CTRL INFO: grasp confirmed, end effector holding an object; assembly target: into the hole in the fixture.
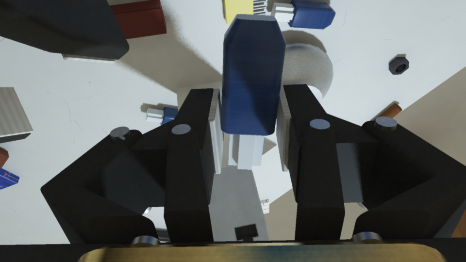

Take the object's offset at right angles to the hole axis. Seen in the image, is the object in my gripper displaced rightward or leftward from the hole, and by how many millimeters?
Rightward, 2 mm

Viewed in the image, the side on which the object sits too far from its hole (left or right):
Right

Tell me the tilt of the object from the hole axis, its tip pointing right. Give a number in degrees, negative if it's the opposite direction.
-7.3

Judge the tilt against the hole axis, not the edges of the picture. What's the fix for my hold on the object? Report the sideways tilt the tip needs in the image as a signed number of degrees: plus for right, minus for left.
7.3°

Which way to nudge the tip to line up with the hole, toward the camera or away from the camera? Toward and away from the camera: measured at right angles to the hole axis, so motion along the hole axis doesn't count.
away

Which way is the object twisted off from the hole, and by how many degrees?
Clockwise, 10.7°

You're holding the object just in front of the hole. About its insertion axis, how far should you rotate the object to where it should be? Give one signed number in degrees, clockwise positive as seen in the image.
-10.7°

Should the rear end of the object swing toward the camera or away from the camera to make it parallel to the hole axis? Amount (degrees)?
toward, 20.8°

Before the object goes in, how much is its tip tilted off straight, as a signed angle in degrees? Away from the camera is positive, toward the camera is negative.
-20.8°

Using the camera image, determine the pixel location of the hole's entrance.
(246, 232)

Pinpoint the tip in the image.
(244, 160)

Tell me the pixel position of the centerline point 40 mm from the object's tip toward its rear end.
(253, 52)

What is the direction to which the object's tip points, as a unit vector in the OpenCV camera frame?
[-0.05, 0.87, 0.49]

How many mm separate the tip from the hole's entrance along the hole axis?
78 mm
